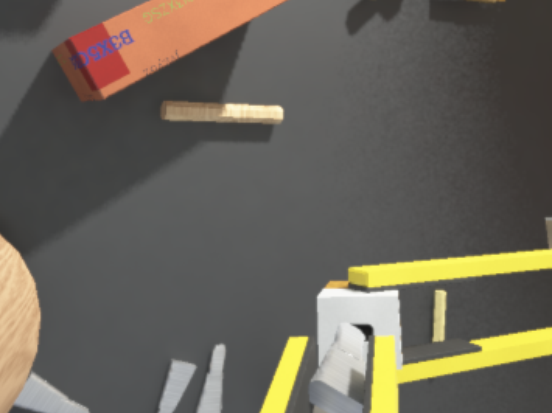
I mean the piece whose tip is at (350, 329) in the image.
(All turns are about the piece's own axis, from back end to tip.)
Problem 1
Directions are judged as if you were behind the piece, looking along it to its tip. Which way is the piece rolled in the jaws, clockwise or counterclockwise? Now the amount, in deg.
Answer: 31° clockwise
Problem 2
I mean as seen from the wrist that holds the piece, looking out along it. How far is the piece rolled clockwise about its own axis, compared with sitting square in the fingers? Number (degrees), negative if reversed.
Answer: 31
